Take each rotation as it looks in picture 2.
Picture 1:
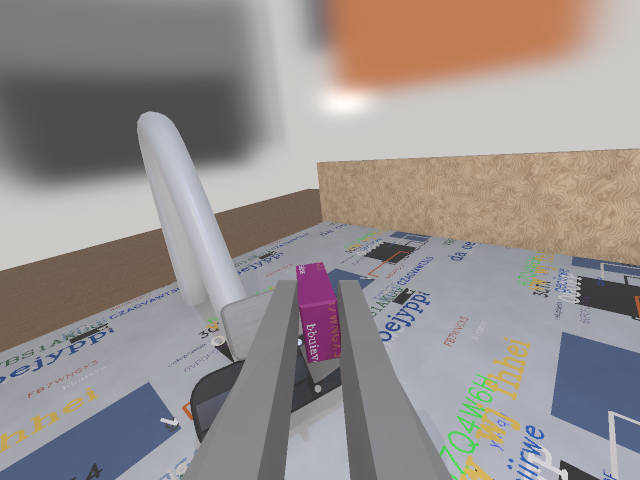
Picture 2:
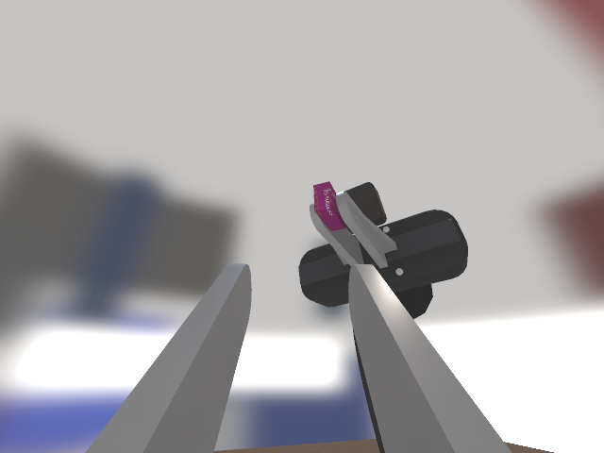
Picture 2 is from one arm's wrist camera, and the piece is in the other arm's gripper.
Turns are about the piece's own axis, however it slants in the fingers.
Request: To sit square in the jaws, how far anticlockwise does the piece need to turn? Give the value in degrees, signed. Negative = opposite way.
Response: 7

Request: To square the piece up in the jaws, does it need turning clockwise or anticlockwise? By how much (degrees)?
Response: anticlockwise, 7°
